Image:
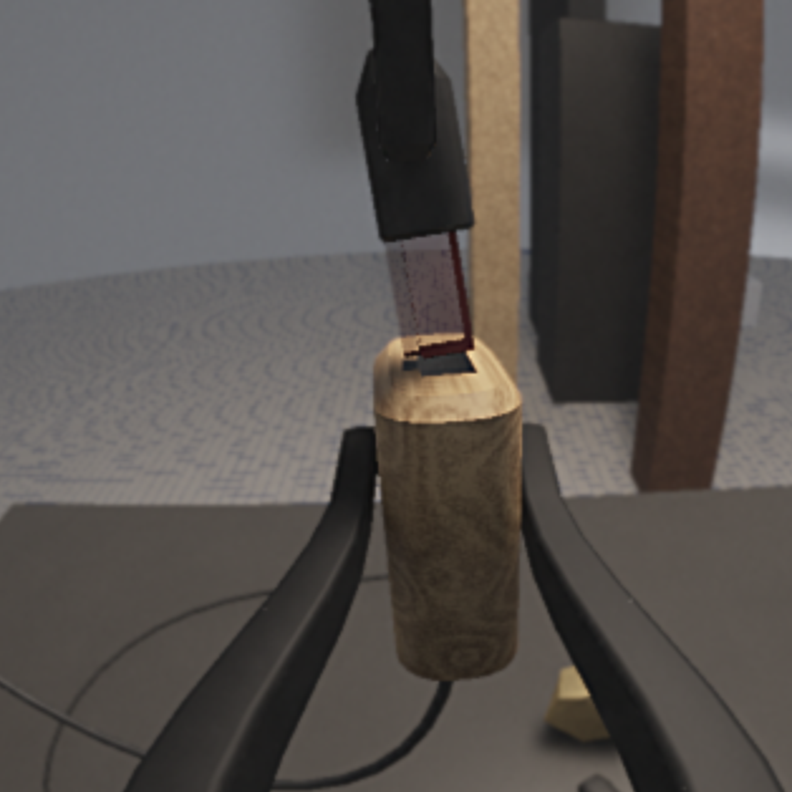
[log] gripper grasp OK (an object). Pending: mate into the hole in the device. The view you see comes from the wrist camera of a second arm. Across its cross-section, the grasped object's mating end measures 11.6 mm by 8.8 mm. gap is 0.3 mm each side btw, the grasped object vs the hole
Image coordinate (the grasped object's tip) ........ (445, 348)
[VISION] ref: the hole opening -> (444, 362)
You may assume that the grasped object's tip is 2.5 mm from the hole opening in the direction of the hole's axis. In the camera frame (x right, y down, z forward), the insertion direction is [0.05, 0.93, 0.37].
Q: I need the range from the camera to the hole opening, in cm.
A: 8.9 cm

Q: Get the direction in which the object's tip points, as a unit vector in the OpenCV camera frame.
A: [0.16, 0.94, 0.29]

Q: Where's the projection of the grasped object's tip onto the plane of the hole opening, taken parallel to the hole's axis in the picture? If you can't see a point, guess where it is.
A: (445, 365)

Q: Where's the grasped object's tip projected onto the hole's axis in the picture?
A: (444, 344)

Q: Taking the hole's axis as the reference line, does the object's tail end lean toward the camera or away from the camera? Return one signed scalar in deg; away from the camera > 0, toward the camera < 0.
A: 5

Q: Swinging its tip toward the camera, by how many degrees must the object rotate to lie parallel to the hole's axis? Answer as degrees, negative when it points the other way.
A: -5

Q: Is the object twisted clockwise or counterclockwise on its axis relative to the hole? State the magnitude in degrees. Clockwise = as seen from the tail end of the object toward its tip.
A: 0°

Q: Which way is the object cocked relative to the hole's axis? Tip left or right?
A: right

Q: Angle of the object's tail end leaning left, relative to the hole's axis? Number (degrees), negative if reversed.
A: 7

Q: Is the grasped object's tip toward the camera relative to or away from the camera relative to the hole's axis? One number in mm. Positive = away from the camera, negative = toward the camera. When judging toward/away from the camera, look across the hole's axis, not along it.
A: -1.9

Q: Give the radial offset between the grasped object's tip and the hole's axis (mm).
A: 1.9 mm
